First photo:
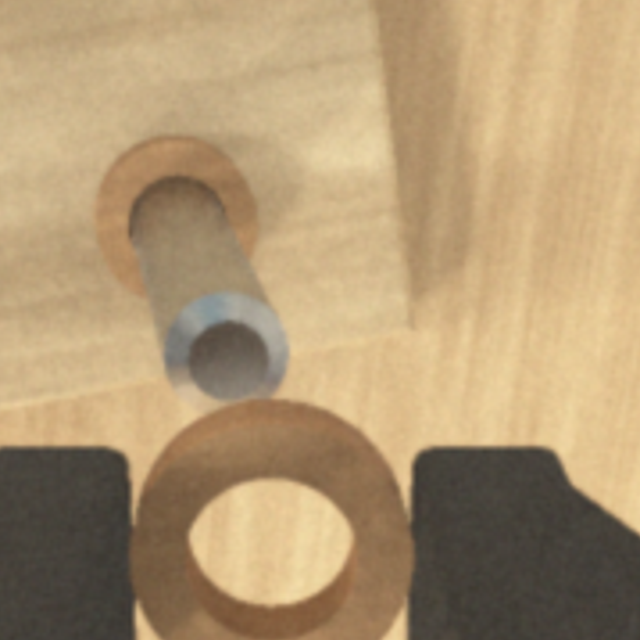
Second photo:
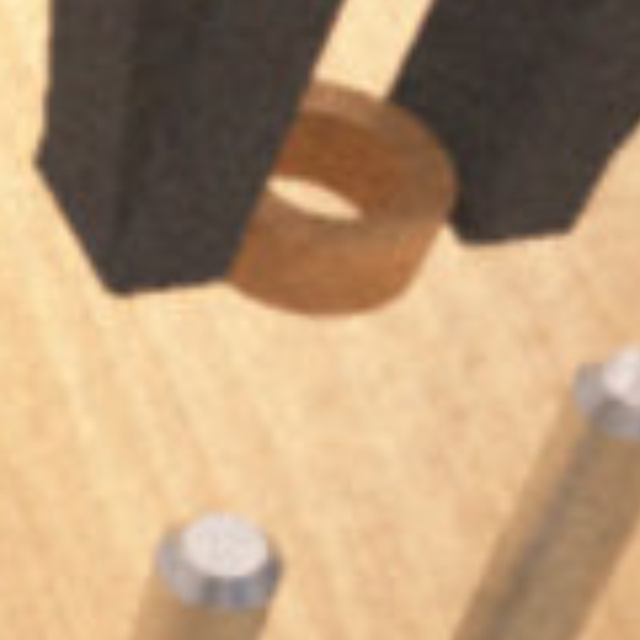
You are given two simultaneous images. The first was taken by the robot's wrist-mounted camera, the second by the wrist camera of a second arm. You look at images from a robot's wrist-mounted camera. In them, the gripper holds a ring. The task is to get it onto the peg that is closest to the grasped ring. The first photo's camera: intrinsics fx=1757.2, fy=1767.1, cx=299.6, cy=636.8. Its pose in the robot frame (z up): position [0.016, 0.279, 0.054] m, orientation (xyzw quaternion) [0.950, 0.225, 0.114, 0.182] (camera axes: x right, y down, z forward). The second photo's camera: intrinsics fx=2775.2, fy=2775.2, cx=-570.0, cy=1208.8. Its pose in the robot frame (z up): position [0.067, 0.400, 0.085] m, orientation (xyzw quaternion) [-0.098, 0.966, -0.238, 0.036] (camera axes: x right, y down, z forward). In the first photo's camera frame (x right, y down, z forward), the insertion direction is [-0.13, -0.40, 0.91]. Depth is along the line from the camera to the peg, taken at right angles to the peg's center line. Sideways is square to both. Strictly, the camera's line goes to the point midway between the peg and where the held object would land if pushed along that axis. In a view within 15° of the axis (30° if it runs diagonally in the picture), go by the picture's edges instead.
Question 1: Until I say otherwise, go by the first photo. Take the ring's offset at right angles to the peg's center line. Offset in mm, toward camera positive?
-3.2 mm
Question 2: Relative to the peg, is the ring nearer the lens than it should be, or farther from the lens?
Farther
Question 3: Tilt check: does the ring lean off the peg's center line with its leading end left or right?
Right
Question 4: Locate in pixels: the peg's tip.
(228, 361)
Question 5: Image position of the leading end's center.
(271, 528)
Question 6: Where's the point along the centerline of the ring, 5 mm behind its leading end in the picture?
(271, 559)
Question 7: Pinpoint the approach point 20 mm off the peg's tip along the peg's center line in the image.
(259, 444)
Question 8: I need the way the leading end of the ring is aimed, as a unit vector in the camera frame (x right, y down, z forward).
[-0.02, -0.40, 0.91]
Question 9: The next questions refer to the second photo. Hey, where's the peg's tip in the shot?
(224, 545)
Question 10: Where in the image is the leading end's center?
(297, 232)
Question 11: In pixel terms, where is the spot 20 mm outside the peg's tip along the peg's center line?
(295, 339)
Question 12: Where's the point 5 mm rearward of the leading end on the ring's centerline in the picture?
(325, 168)
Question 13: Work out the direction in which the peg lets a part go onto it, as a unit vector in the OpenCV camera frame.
[0.02, 0.47, 0.88]
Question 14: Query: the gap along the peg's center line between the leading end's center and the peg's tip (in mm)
26.1 mm
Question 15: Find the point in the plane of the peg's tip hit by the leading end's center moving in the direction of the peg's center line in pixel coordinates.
(206, 511)
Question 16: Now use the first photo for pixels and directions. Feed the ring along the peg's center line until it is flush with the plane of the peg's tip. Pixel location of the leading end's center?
(229, 406)
